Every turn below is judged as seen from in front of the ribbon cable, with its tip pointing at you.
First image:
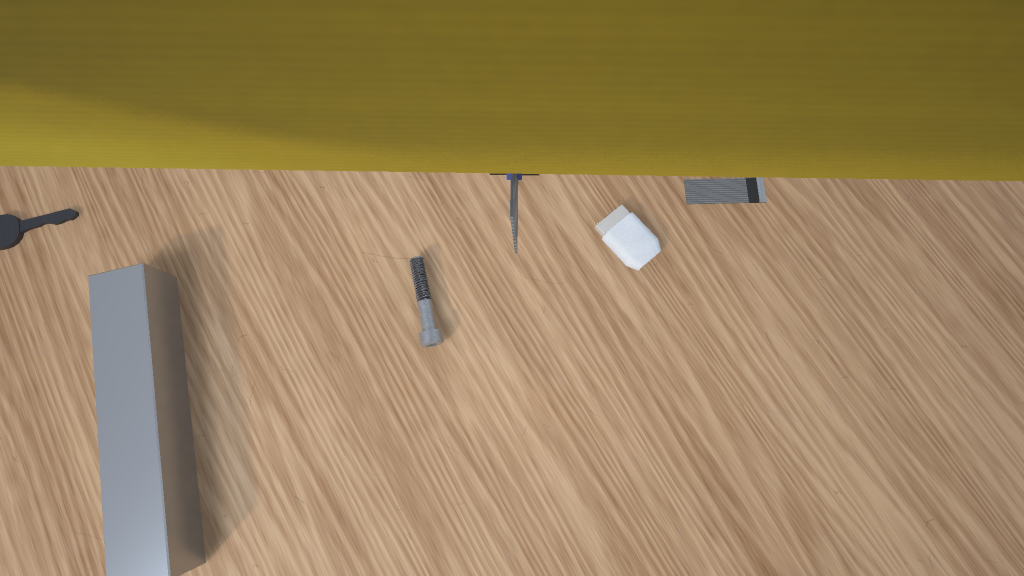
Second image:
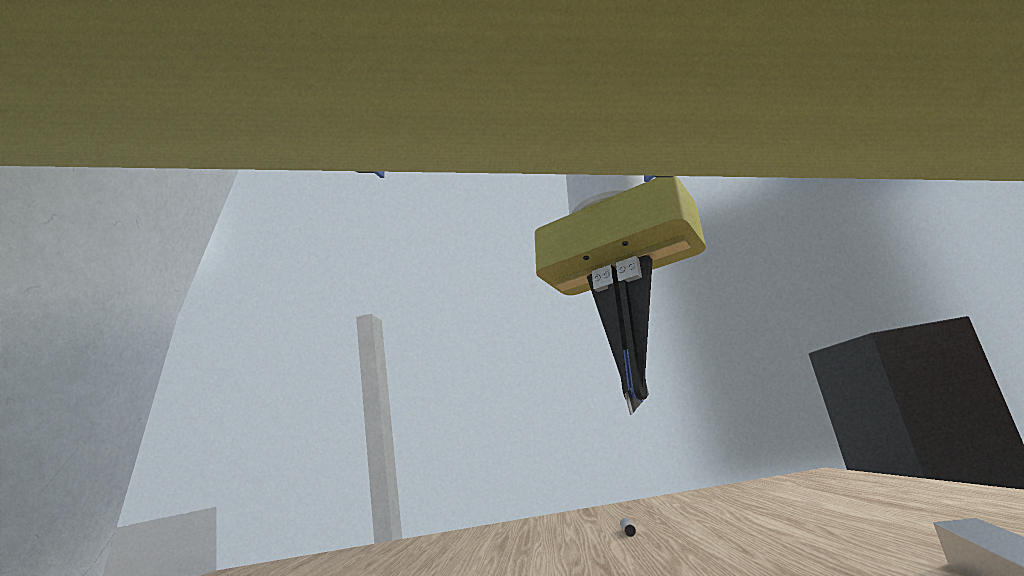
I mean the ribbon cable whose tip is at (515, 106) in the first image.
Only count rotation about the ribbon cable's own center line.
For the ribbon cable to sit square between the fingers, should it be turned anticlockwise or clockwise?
anticlockwise
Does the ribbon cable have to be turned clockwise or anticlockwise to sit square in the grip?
anticlockwise
